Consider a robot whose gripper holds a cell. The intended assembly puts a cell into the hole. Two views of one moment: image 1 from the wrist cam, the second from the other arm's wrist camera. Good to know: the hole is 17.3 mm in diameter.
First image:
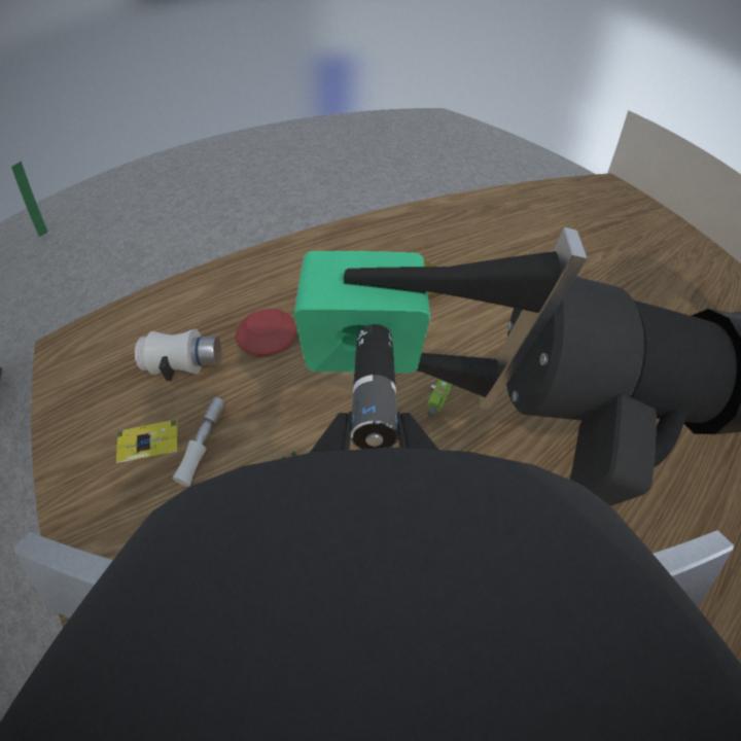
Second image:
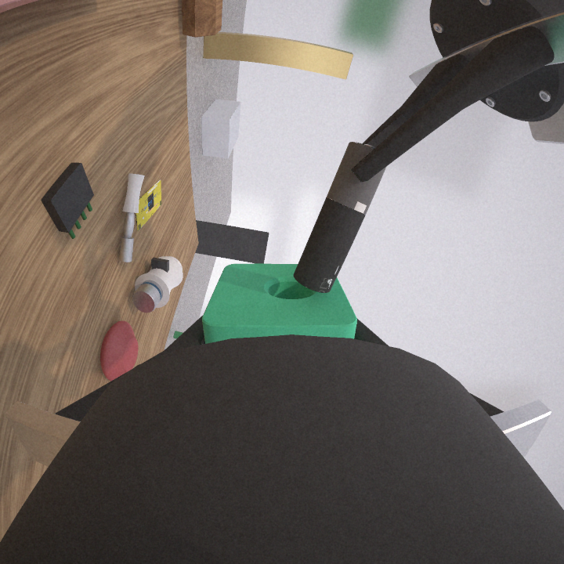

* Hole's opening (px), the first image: (359, 339)
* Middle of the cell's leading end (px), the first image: (374, 338)
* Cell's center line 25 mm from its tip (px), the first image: (374, 381)
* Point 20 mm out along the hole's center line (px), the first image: (358, 382)
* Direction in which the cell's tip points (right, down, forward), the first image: [0.01, -0.63, 0.77]
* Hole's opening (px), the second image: (290, 286)
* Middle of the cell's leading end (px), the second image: (311, 283)
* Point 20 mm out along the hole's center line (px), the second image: (292, 235)
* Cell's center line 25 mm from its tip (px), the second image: (340, 218)
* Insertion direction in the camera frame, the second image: [-0.02, 0.92, 0.39]
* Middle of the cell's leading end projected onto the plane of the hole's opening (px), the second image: (310, 294)
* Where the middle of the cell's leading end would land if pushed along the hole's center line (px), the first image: (374, 329)
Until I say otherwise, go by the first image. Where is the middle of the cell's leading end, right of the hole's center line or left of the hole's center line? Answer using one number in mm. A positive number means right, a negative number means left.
+6.0
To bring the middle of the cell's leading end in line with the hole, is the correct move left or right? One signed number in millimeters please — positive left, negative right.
+6.0
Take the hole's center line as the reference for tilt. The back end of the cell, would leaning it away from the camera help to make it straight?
Yes
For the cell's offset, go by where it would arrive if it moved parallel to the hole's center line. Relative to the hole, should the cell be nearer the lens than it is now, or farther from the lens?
Farther
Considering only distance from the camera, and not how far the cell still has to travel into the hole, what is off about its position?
It is too close to the camera
